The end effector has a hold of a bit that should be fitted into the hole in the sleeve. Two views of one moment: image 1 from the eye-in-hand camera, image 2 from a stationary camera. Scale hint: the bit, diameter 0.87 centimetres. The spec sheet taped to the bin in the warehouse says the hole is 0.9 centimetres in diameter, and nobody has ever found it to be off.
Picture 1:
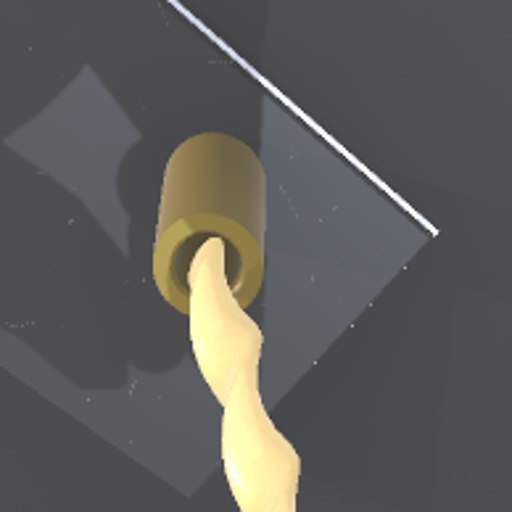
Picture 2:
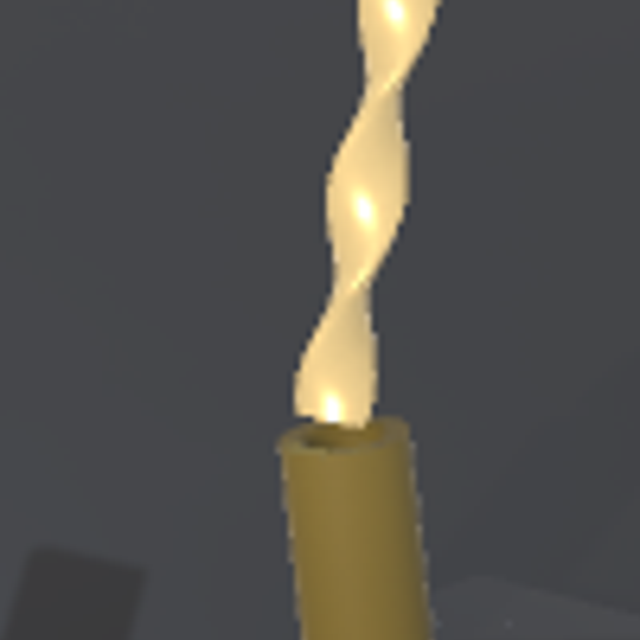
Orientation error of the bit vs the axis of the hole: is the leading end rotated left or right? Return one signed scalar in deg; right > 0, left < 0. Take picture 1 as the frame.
-14

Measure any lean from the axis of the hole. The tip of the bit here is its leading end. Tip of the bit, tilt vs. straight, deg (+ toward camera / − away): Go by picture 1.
12°

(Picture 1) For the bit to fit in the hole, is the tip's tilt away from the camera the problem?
No

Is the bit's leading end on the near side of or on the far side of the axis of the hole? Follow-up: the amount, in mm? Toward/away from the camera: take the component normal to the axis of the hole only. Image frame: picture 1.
Near side, 1.3 mm

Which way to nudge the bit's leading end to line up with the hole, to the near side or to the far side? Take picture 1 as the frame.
Far side
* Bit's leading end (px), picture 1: [206, 264]
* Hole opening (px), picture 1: [208, 267]
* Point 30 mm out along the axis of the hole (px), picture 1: [198, 381]
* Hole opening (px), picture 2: [344, 435]
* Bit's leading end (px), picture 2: [330, 419]
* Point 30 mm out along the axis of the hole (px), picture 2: [313, 169]
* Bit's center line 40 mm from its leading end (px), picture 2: [388, 57]
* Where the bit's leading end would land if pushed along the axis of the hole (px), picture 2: [332, 436]
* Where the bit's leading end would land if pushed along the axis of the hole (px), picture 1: [206, 258]
